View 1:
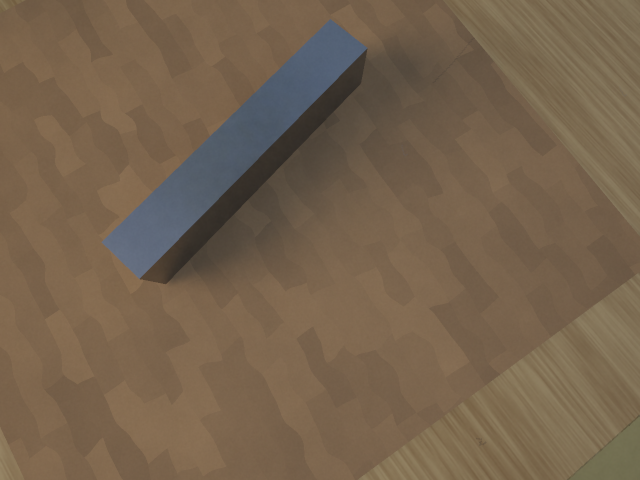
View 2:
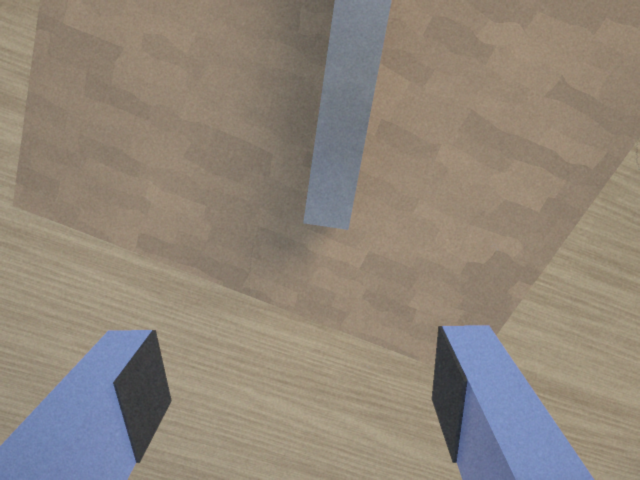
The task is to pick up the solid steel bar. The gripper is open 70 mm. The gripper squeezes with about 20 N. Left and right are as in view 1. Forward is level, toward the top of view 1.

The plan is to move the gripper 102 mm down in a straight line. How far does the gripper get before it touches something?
All the way
